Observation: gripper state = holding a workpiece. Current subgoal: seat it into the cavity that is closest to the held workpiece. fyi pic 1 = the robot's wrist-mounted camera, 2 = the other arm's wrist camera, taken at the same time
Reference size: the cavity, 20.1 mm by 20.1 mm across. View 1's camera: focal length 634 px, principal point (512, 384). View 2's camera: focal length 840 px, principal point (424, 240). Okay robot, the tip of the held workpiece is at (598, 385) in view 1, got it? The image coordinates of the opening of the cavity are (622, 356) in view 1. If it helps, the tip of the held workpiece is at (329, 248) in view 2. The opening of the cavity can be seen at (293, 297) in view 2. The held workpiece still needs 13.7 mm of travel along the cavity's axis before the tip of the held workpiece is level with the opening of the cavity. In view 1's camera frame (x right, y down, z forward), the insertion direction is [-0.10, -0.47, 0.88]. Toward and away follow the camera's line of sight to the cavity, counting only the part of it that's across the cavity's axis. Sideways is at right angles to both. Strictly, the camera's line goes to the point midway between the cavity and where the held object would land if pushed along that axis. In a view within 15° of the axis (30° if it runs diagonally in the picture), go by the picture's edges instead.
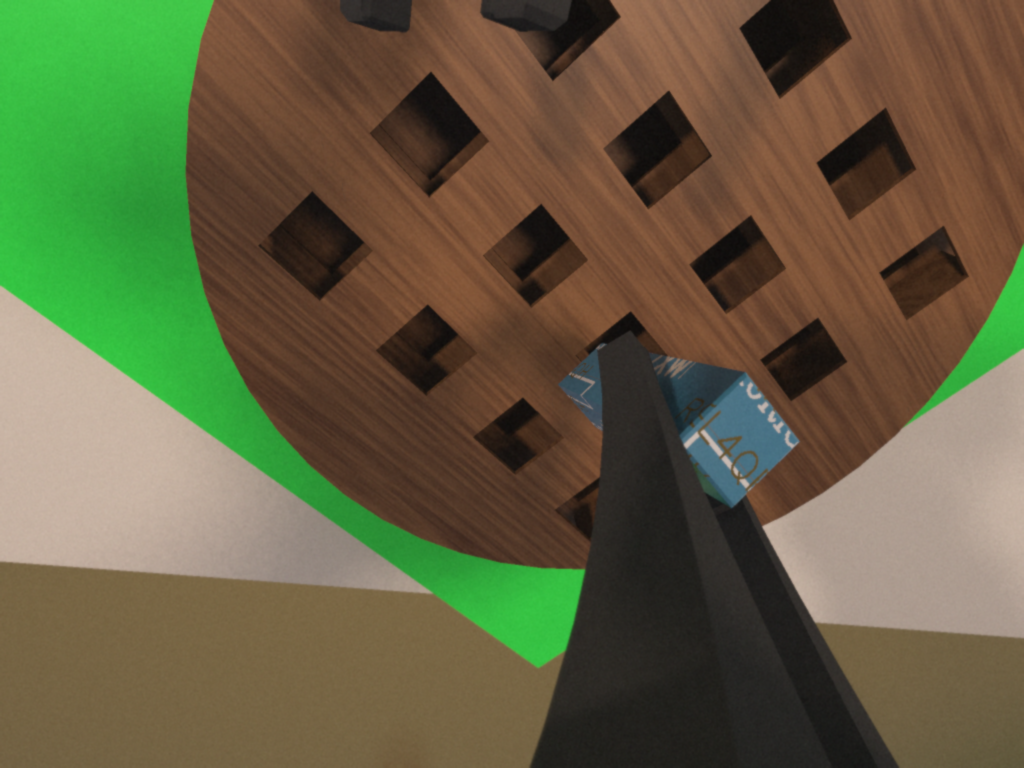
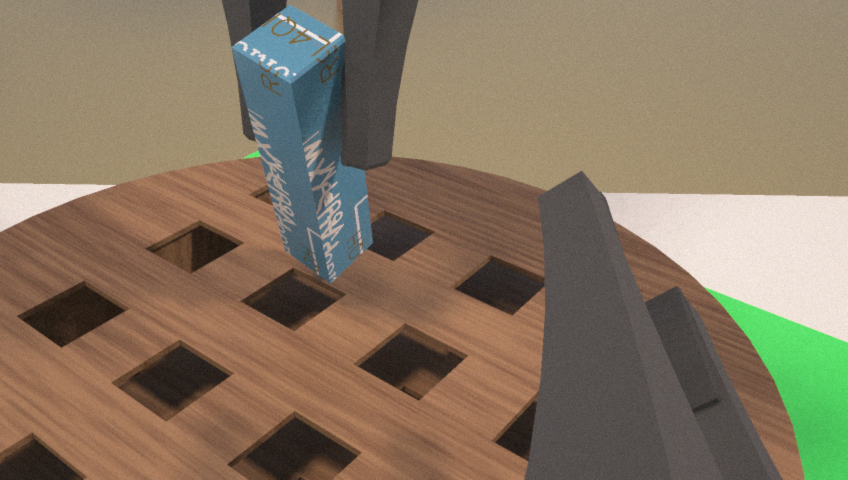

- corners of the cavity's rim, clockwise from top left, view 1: (575, 355), (630, 310), (669, 357), (615, 398)
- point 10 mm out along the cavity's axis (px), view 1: (632, 372)
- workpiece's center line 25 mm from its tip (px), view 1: (633, 399)
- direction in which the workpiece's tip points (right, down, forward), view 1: [-0.20, -0.13, 0.97]
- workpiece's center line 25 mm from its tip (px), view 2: (317, 187)
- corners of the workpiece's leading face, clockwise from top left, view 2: (288, 251), (327, 215), (370, 244), (330, 282)
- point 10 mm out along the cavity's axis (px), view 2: (291, 267)
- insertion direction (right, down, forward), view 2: [-0.02, 0.84, 0.55]
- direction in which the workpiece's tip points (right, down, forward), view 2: [0.02, 0.58, 0.81]
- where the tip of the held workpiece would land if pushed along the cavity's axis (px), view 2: (331, 289)
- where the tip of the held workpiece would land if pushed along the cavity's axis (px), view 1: (587, 363)
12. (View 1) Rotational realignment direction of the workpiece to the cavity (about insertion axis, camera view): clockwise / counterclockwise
counterclockwise
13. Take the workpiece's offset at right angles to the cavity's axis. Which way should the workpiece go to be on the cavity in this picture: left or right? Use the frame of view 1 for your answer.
right
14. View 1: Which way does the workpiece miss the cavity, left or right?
left
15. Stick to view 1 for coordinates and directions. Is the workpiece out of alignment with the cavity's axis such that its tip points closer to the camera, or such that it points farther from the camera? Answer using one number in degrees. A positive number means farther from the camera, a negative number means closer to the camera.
15
